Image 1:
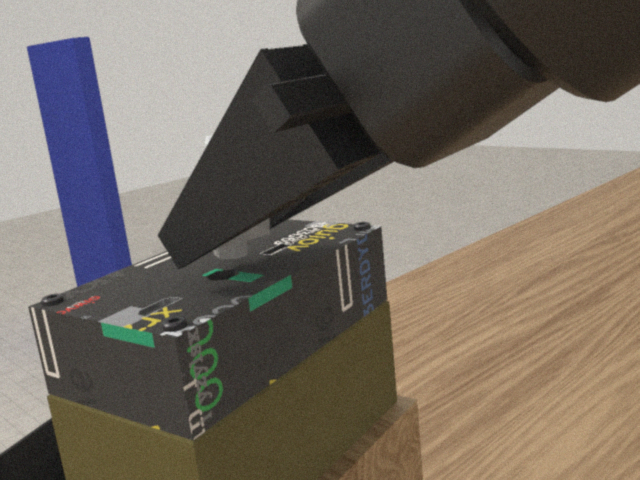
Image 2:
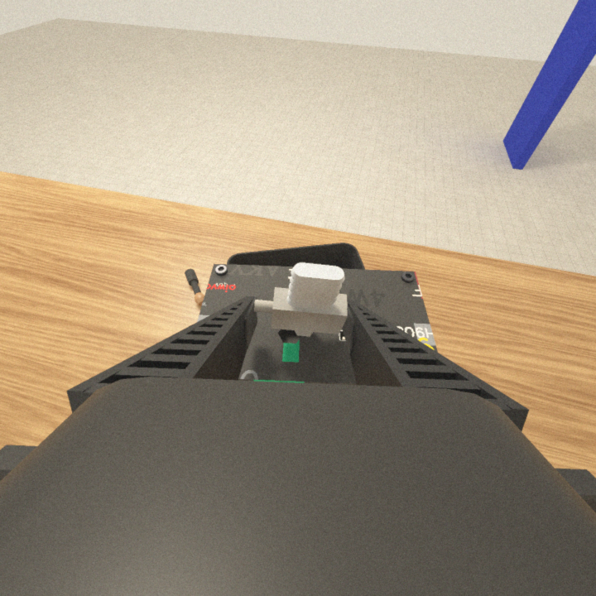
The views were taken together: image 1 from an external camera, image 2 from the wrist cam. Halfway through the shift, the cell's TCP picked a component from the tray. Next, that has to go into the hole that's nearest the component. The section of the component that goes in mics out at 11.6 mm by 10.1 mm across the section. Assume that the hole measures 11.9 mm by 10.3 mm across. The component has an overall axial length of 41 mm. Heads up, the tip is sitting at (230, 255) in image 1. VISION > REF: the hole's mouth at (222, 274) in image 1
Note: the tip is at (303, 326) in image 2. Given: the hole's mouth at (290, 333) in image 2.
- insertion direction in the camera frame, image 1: [0.10, 0.96, 0.27]
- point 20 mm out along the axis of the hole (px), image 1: (214, 217)
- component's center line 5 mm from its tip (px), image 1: (230, 241)
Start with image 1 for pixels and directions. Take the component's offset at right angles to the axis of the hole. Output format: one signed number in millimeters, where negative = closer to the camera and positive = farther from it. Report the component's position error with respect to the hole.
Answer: 5
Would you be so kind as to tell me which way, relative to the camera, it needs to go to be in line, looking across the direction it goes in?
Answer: Toward the camera
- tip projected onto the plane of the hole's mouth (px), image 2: (303, 332)
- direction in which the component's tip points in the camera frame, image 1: [-0.01, 0.97, 0.23]
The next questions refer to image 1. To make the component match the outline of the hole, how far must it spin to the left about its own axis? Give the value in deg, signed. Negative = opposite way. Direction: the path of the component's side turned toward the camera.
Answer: 0
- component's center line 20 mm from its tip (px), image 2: (310, 303)
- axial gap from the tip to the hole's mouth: 5 mm
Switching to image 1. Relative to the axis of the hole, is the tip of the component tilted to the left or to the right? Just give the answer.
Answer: left
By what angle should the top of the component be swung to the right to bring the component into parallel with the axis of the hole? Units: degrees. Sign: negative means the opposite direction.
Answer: -7
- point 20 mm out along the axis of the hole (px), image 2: (290, 308)
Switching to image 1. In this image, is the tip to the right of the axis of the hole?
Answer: yes
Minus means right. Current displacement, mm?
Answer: -4 mm
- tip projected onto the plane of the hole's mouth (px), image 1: (232, 268)
